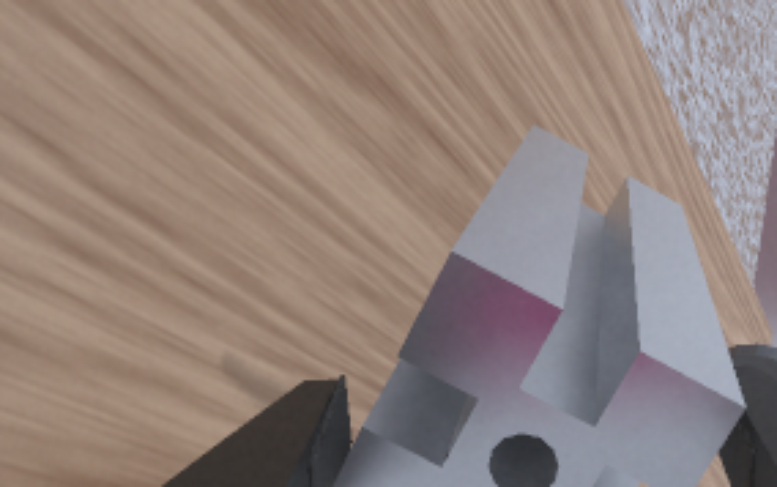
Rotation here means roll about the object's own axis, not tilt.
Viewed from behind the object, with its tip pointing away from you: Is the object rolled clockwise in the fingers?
yes
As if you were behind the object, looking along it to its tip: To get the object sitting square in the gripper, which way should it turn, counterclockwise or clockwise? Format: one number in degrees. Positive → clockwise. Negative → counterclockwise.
-29
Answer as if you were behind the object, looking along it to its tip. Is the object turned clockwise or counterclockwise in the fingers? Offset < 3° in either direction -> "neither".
clockwise
